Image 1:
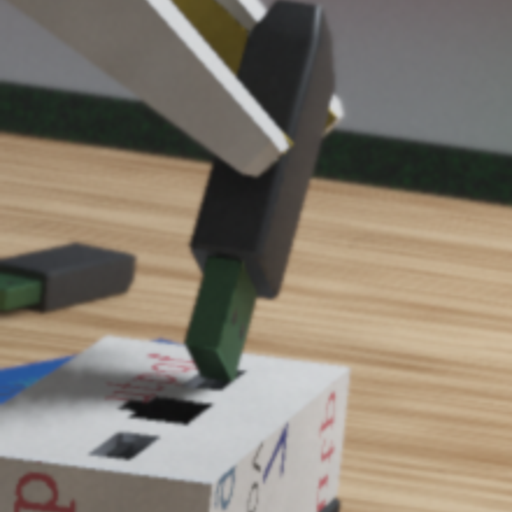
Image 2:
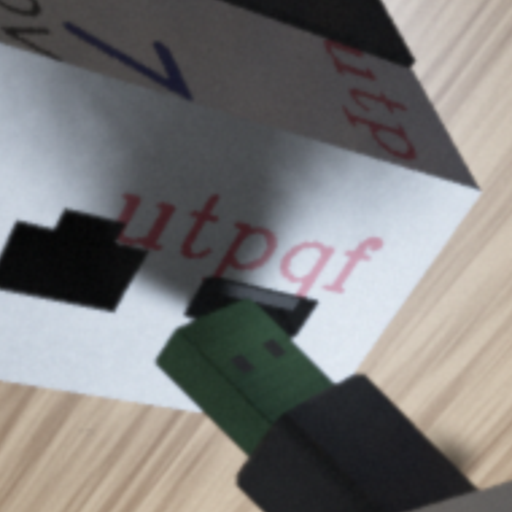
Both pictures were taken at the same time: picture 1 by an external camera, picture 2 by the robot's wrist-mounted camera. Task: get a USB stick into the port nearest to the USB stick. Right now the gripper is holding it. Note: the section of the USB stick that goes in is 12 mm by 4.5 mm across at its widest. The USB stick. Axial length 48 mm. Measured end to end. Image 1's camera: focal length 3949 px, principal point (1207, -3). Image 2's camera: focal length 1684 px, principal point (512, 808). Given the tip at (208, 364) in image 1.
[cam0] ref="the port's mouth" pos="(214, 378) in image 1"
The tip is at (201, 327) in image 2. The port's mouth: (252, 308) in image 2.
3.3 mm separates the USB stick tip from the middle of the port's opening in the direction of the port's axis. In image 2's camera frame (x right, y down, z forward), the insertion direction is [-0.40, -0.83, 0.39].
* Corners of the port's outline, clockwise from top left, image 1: (179, 386), (208, 365), (248, 370), (221, 391)
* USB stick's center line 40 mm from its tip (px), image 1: (288, 74)
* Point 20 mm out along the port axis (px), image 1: (230, 222)
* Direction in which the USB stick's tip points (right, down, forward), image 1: [-0.15, 0.89, -0.43]
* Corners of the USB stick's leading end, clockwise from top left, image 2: (174, 326), (248, 294), (225, 329), (151, 363)
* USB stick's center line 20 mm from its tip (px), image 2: (360, 488)
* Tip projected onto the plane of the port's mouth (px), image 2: (189, 301)
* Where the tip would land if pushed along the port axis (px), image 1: (206, 389)

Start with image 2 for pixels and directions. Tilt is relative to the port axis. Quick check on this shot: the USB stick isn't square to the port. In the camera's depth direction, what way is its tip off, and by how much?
Toward the camera, 26°

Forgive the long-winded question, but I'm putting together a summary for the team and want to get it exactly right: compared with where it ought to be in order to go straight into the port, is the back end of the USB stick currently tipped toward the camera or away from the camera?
Away

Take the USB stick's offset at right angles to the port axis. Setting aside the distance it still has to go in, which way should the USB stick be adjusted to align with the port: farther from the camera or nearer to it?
Farther

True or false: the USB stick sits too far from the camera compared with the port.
False

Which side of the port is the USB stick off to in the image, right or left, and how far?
Left, 5.0 mm

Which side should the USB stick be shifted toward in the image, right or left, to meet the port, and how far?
Right, 5.0 mm

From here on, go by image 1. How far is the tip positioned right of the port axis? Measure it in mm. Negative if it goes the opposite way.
-0.9

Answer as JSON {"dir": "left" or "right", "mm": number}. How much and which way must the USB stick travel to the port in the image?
{"dir": "right", "mm": 0.9}
